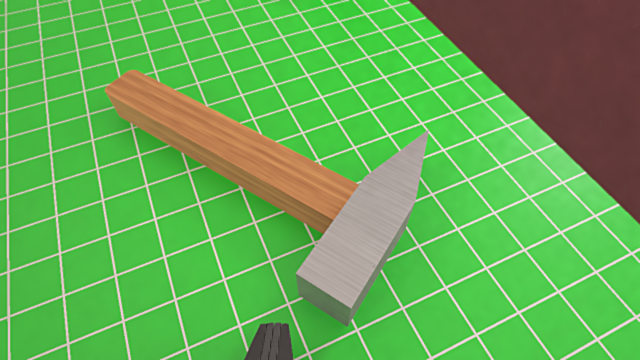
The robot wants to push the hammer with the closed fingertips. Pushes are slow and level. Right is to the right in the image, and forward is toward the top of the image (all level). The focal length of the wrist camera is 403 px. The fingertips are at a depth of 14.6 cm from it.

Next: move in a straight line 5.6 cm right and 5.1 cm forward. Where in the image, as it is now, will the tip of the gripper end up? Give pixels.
[411, 209]

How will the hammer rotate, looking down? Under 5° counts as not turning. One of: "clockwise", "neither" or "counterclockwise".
counterclockwise
